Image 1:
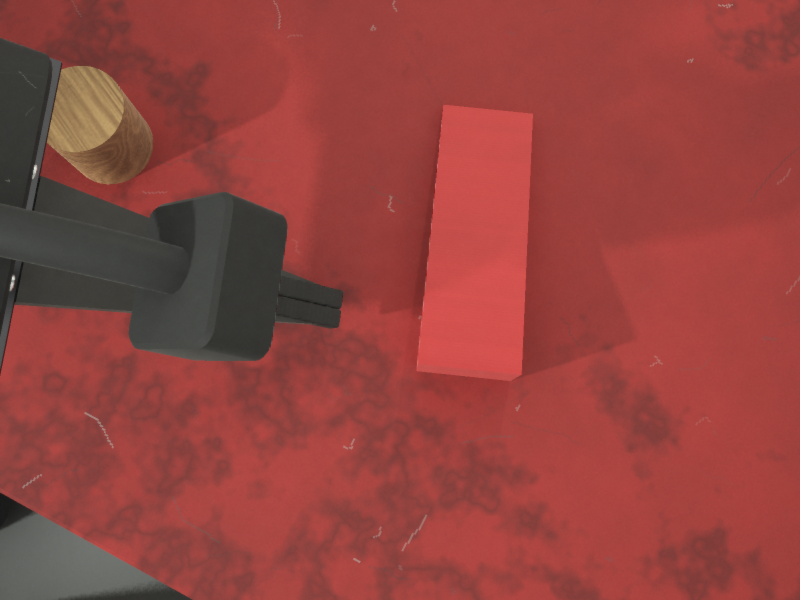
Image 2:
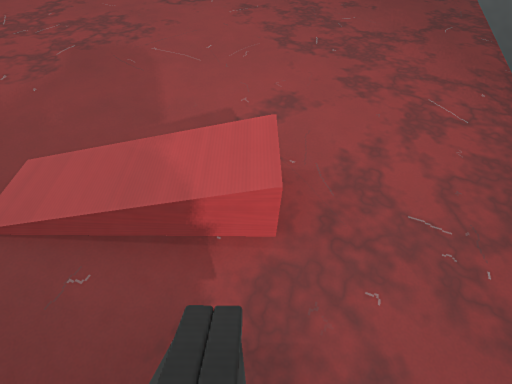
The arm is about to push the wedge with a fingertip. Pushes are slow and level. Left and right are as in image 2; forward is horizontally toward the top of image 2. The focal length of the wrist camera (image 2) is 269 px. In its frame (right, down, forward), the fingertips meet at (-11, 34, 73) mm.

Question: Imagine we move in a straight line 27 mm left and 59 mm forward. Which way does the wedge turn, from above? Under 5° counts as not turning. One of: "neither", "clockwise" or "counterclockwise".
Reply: neither

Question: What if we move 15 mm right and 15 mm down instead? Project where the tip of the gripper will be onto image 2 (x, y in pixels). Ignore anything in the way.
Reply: (267, 330)

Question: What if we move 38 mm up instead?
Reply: (191, 251)

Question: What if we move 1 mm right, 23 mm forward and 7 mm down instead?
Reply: (225, 250)
